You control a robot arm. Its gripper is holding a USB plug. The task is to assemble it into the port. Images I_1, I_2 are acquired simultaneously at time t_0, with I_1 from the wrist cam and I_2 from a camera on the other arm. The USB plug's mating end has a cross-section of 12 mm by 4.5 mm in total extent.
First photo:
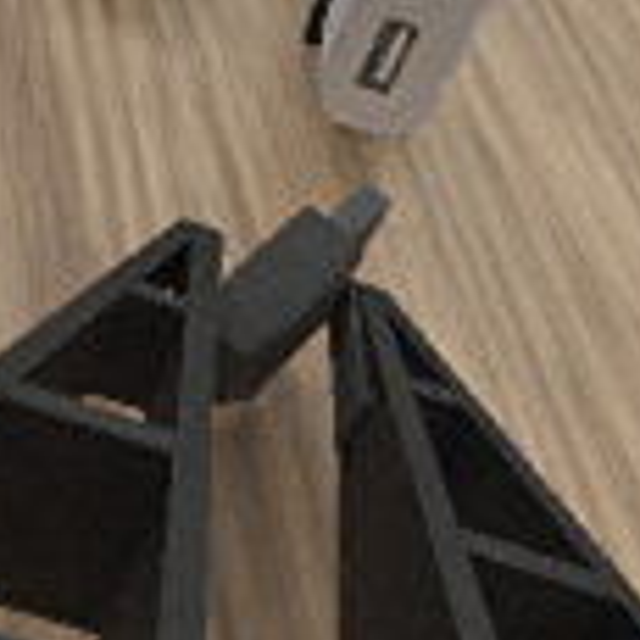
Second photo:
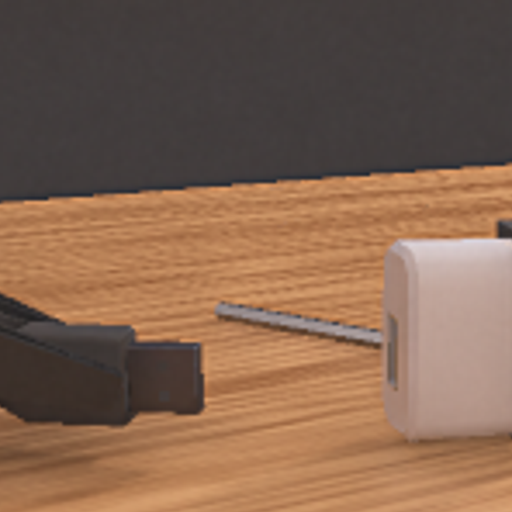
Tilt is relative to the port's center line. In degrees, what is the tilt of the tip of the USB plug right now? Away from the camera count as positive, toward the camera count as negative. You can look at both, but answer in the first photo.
+6.3°
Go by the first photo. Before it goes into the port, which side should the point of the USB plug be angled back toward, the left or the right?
It should be angled back toward the left.
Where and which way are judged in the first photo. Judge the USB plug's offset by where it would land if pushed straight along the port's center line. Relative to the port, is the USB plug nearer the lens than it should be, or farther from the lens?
Farther
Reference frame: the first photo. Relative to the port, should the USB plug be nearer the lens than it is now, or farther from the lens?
Nearer
